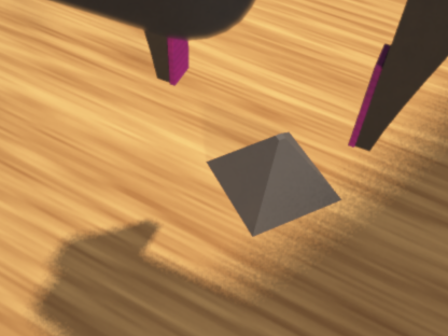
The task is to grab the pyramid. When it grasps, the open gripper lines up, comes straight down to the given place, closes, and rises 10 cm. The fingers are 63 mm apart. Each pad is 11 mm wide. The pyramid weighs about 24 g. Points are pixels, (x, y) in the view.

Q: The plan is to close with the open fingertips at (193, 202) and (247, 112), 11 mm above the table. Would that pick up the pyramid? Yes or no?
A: No
